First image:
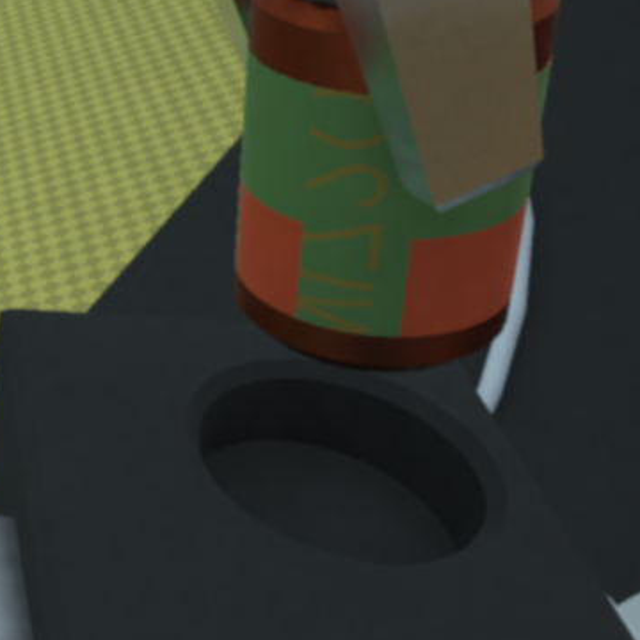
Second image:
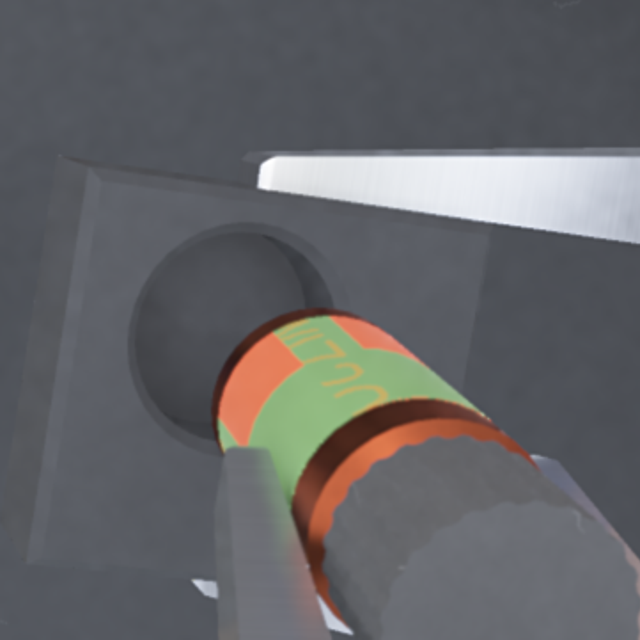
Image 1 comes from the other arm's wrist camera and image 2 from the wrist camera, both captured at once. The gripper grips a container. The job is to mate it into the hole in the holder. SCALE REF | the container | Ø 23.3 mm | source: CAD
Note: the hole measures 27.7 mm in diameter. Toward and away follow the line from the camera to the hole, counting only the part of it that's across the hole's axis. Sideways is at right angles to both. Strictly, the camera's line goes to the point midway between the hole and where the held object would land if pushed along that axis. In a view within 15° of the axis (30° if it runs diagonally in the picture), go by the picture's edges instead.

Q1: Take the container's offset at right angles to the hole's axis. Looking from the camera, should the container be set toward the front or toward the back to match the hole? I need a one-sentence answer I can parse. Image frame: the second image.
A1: It should be set toward the front.
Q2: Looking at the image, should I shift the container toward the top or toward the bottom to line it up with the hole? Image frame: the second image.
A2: Shift it toward the top of the image.
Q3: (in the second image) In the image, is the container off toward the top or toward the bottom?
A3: Bottom
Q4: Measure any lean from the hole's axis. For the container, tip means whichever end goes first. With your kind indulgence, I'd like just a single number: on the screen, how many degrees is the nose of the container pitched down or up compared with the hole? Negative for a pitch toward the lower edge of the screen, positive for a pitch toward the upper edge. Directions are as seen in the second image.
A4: +9°
